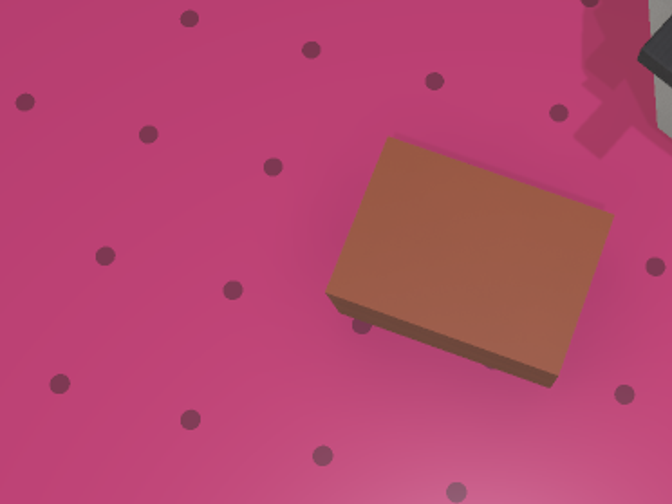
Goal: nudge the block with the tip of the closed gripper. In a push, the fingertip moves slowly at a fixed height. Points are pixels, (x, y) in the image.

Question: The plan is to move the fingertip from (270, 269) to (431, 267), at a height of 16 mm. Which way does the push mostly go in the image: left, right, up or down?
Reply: right

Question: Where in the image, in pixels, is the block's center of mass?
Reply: (471, 266)

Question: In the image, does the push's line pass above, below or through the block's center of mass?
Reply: Through it

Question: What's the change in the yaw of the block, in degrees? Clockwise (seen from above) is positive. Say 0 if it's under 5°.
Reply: 0
